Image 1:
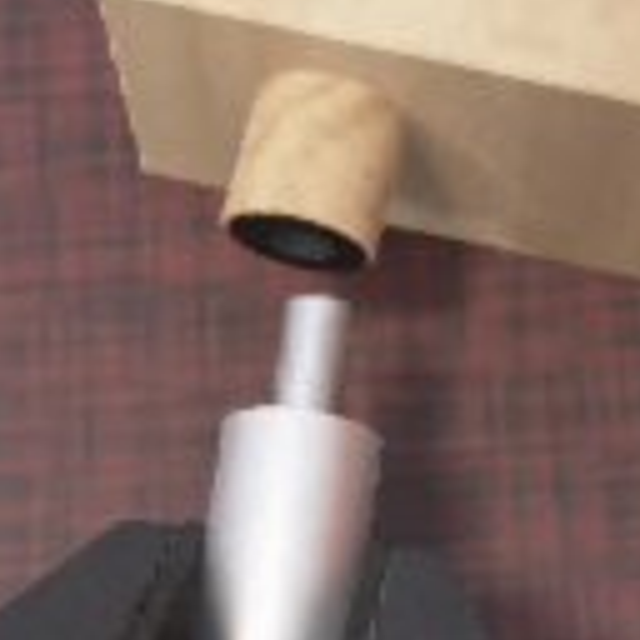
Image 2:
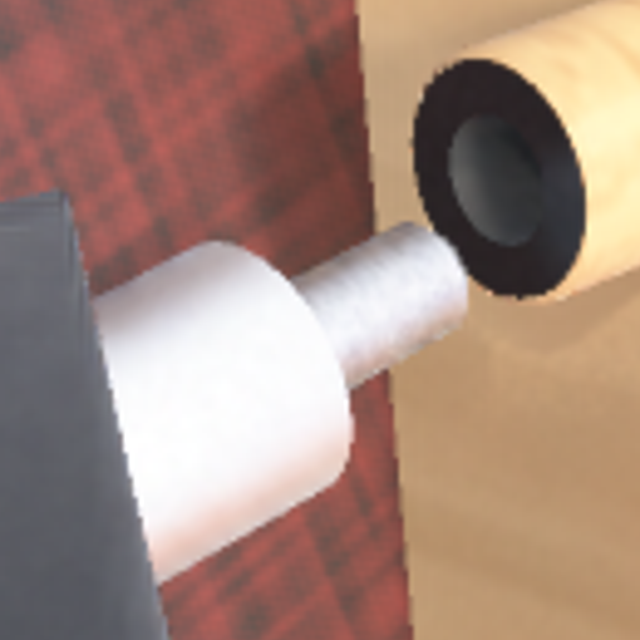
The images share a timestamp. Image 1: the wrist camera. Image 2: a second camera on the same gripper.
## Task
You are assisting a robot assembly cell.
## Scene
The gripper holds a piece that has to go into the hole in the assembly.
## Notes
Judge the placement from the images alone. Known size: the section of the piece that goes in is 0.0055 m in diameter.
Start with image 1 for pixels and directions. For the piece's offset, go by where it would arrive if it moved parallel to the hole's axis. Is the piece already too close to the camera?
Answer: Yes

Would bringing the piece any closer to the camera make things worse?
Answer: Yes

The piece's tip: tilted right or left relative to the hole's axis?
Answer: Left

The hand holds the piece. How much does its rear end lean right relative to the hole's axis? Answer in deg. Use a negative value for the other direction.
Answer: 6

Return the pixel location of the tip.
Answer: (322, 299)

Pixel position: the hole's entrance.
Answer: (297, 242)

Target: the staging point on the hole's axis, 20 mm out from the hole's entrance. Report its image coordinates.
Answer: (232, 481)

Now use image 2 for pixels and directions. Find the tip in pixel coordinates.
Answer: (438, 270)

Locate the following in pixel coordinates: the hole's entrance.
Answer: (497, 180)

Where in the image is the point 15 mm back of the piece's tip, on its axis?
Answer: (189, 406)

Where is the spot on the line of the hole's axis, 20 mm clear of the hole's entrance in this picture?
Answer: (158, 309)

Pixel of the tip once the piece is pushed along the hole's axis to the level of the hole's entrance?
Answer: (505, 243)

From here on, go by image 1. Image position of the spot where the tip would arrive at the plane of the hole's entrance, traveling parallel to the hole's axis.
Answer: (335, 249)
